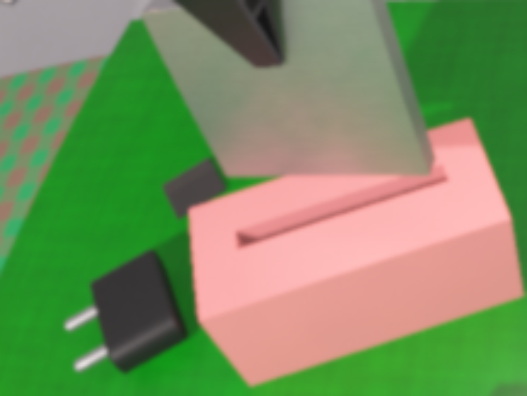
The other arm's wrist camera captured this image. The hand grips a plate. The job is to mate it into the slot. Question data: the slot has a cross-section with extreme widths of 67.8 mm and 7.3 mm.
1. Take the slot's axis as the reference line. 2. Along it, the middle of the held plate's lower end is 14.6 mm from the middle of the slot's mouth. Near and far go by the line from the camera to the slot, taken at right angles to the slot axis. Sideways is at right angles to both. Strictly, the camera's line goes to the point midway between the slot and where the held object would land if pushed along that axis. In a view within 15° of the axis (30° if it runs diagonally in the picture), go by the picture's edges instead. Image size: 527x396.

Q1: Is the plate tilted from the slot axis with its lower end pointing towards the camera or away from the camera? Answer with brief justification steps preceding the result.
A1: Lower end at (326, 167)
30 mm back along its center line: (290, 88)
If it were straight, that would be at (297, 93)
The difference has a component of 7.7 px away from the camera
At about 2.37 px/mm, that's 7.7 / 2.37 = 3.2 mm
Its rear end leans asin(3.2 / 30) = 6° that way, so its lower end points towards the camera
Final answer: Towards
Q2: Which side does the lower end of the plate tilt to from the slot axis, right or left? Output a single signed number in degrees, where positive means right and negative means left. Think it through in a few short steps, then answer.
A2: Lower end at (326, 167)
30 mm back along its center line: (290, 88)
If it were straight, that would be at (297, 93)
The difference has a component of 5.2 px left
At about 3.74 px/mm, that's 5.2 / 3.74 = 1.4 mm
Its rear end leans asin(1.4 / 30) = 3° that way, so its lower end points right
Final answer: 3
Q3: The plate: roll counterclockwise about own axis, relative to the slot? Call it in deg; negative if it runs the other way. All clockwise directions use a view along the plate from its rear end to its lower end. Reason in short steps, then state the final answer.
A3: Across its lower end, its midline runs from (231, 168) to (433, 167)
Matched to the slot, that would run from (221, 207) to (434, 128)
So it's rolled about 28° clockwise
Final answer: -28
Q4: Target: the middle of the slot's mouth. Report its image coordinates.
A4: (339, 205)
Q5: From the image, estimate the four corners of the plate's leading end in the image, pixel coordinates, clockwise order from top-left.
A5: (236, 160), (436, 158), (430, 176), (227, 177)
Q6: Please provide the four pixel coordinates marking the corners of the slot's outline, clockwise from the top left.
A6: (235, 231), (442, 163), (448, 180), (237, 249)
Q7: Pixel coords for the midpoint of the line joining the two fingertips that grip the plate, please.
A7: (278, 48)
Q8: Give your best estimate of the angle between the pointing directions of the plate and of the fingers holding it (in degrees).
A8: 5°
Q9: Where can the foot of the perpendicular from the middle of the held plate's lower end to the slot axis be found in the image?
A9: (326, 174)
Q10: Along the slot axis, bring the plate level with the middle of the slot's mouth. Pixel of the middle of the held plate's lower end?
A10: (338, 199)
